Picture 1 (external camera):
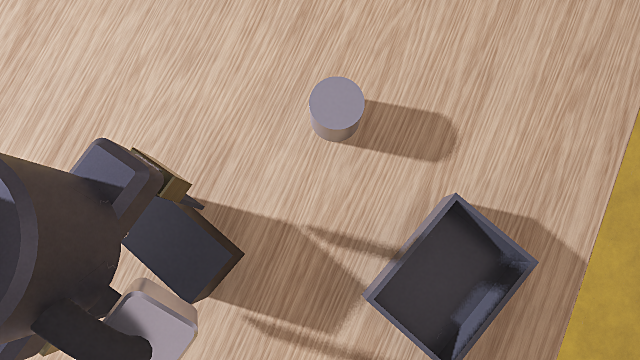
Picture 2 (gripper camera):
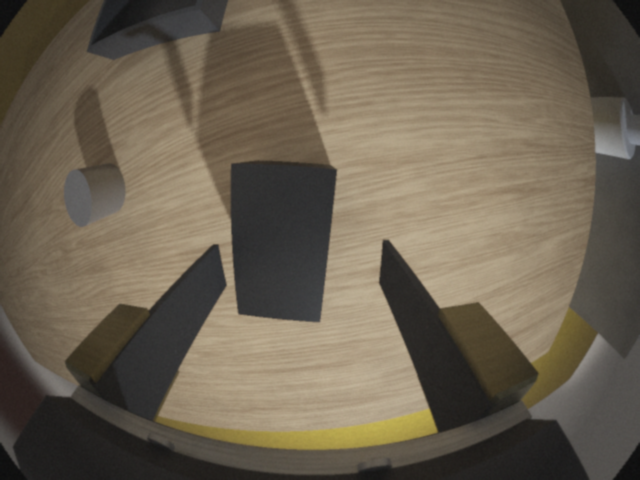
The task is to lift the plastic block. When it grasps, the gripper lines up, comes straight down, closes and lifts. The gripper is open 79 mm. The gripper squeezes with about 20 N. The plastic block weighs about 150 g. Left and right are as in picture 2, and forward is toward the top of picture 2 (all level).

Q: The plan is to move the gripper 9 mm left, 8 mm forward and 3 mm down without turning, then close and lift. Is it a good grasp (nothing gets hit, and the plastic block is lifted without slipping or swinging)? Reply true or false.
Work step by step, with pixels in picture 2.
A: Open fingertips: (207, 247) and (363, 244)
Their height above the table: 41 mm
Way in: clear.
The fingers overlap it by 7 mm from their tips.
Width at the pads: 47 mm
Once gripped, the pads press on it about 5° from head-on.
Weight: about 150 g
Center of mass: (285, 235), 1 mm horizontally from the middle of where it's gripped
The pads can hold that.
Answer: true
